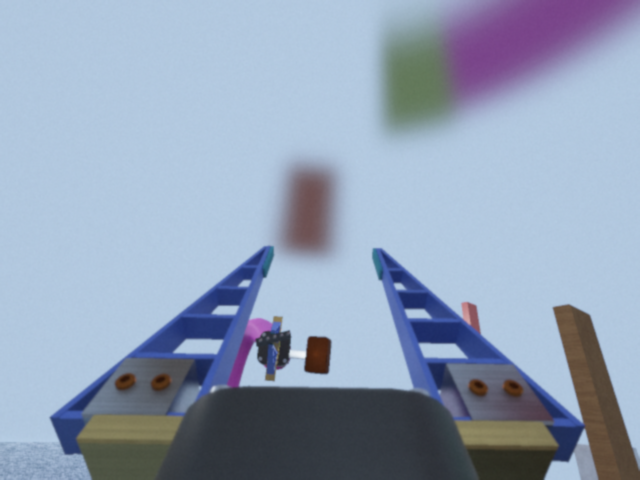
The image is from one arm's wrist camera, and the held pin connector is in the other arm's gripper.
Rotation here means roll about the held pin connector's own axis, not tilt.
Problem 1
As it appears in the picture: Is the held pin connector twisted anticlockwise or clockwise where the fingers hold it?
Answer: Anticlockwise
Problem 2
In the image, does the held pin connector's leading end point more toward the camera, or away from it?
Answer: Toward
